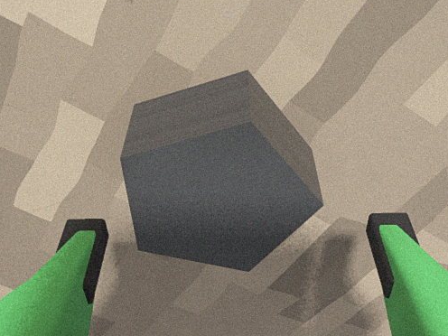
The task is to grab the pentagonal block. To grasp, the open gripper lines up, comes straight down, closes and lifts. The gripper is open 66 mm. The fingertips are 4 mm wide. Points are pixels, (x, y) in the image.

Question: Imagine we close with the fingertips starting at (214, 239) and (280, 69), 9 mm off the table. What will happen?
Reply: It's held firmly, and lifts cleanly.
